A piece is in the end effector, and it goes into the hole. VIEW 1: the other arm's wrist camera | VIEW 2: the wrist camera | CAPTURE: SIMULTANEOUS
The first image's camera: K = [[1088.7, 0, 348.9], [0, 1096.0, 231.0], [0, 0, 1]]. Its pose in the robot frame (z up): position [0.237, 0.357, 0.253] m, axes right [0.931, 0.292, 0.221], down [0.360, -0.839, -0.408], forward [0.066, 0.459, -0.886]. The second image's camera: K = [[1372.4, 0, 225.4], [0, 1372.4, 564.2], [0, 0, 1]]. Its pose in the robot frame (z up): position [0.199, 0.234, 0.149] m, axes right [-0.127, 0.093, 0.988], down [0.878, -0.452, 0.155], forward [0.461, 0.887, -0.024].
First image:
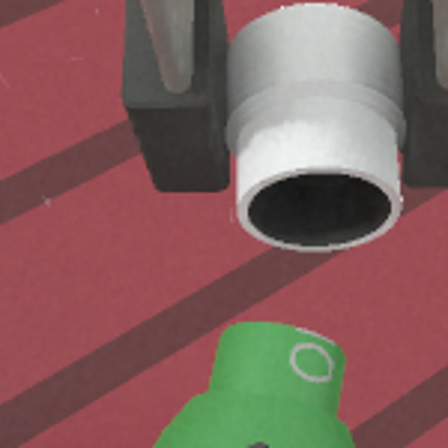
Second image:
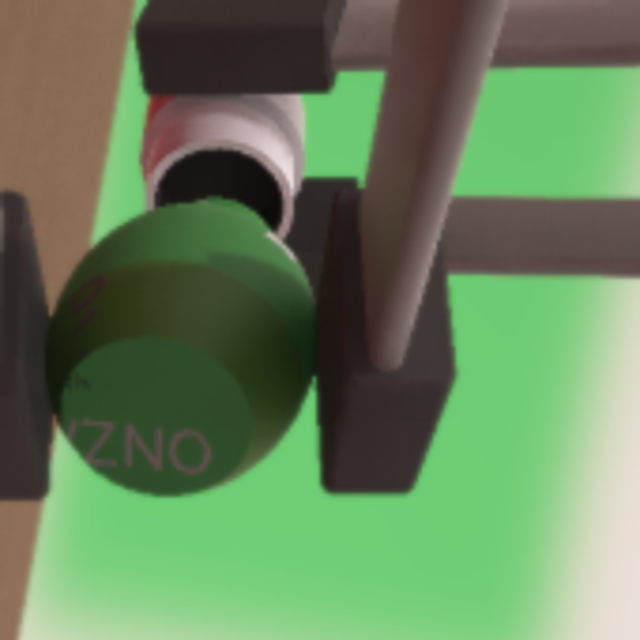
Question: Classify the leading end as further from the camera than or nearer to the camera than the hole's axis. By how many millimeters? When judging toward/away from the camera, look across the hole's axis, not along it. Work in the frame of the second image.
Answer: 4.8 mm nearer
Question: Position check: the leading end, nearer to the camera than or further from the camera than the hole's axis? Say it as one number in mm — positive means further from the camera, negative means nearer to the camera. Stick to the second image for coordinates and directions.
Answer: -4.8
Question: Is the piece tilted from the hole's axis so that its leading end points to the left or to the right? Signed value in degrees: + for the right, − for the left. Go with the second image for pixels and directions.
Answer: 7
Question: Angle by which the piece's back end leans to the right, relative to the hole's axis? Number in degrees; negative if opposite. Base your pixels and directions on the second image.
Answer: -7
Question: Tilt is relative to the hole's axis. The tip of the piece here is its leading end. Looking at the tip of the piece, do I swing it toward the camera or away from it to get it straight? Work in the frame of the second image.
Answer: Toward
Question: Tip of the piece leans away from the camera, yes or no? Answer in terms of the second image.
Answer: Yes
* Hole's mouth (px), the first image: [319, 211]
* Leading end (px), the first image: [284, 345]
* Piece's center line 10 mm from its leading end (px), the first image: [266, 432]
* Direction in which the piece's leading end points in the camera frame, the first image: [0.16, -0.89, 0.42]
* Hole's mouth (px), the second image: [218, 207]
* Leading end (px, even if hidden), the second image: [218, 253]
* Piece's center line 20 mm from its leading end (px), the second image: [192, 323]
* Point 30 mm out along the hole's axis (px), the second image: [208, 345]
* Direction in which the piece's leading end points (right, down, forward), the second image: [0.14, -0.57, 0.81]
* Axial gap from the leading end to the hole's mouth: 17.8 mm
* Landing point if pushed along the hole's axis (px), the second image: [224, 175]
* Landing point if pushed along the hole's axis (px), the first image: [281, 207]
